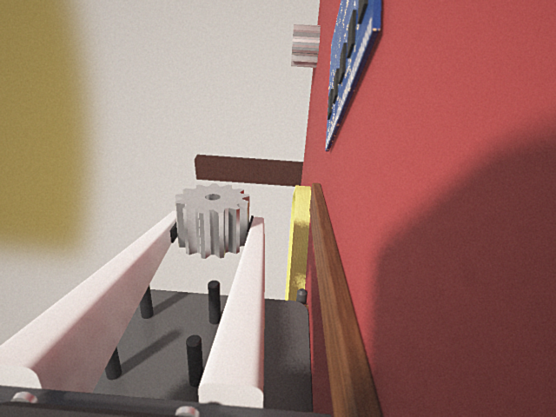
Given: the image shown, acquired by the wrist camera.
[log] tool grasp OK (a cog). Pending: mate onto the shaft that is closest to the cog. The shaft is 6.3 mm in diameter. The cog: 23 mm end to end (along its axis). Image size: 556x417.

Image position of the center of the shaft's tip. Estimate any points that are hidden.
x=213, y=283
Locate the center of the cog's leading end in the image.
x=214, y=239
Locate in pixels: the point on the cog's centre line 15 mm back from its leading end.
x=213, y=211
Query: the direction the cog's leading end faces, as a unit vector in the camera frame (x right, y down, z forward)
[-0.06, 0.90, 0.43]
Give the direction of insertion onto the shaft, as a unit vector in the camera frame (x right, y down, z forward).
[-0.06, 0.90, 0.43]
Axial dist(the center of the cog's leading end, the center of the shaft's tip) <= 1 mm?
No
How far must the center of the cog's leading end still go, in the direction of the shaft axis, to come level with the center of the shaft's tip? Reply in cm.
2.5 cm
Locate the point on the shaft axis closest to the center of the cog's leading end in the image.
x=212, y=242
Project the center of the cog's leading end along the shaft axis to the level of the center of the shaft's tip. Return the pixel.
x=215, y=279
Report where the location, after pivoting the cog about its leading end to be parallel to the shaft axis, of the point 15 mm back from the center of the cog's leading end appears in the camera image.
x=213, y=211
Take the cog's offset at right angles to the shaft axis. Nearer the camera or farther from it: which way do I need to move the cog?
Nearer the camera.
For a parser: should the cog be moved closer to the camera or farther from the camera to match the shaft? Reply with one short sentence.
It should be moved closer to the camera.
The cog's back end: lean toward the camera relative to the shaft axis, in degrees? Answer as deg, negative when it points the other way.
0
